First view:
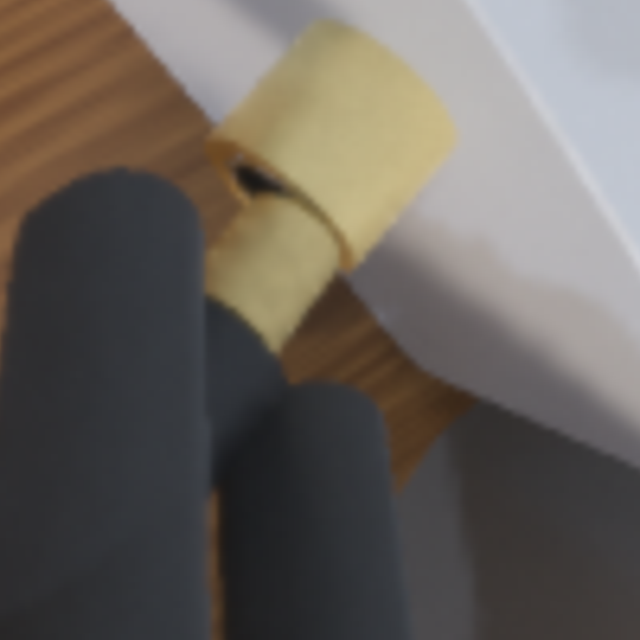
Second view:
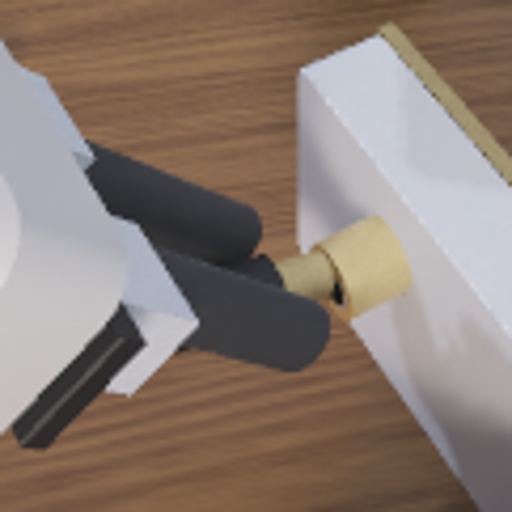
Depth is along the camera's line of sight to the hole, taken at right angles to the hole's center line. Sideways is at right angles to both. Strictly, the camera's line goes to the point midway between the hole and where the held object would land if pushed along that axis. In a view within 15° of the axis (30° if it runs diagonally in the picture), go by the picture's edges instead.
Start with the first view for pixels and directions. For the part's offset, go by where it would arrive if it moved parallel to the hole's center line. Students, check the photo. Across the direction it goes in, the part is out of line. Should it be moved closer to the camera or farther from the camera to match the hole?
Farther

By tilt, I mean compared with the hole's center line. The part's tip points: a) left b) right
a

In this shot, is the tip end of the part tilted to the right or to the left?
It's tilted to the left.

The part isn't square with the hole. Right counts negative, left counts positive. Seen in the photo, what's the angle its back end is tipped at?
-4°

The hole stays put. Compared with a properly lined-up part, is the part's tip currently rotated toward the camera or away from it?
The tip is rotated 13° away from the camera.

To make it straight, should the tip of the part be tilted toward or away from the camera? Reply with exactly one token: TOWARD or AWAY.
TOWARD

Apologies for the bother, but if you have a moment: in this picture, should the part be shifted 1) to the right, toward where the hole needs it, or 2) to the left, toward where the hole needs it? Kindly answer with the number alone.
2
